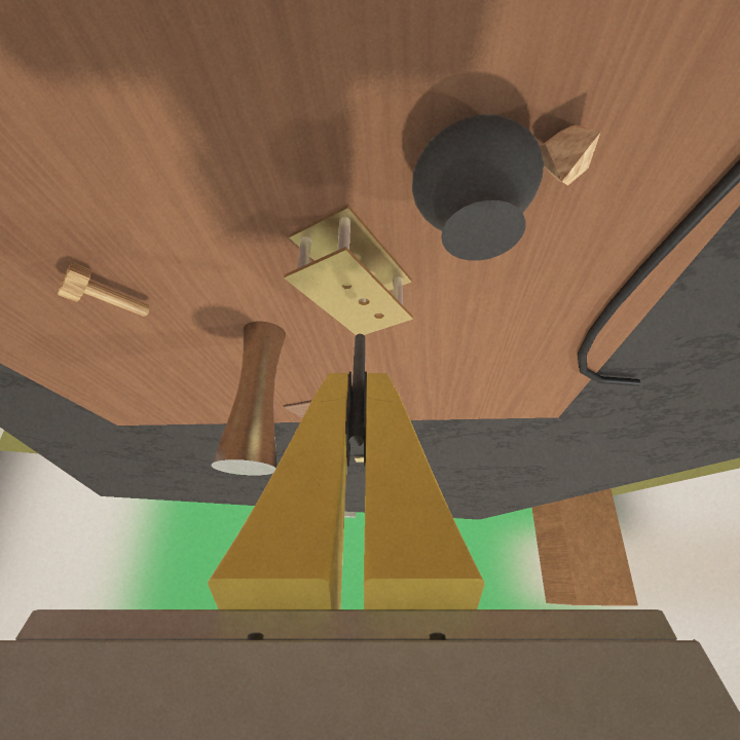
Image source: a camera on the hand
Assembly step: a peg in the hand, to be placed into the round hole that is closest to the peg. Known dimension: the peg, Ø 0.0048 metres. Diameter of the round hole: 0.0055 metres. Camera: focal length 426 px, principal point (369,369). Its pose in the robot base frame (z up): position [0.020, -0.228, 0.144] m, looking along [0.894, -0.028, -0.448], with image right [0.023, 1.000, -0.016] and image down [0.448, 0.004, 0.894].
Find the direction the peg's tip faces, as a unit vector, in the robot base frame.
[0.47, -0.02, -0.88]

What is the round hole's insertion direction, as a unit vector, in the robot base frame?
[0.00, 0.00, -1.00]

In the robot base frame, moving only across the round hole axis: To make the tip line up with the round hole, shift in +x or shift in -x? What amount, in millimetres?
0.8 mm +x

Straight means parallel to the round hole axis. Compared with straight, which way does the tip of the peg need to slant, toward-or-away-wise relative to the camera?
Toward the camera

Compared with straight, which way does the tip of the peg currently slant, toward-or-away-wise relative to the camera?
Away from the camera

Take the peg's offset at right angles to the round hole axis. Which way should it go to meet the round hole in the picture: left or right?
Right

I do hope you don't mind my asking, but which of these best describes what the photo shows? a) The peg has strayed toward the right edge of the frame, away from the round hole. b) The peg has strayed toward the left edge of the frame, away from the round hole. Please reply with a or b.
b
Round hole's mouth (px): (363,301)
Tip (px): (360,338)
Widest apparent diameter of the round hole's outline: 12 px
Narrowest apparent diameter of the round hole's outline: 7 px
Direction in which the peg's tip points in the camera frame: [0.00, -0.58, 0.82]
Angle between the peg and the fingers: 0.0 degrees
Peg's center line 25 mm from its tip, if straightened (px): (358,389)
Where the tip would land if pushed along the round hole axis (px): (361,300)
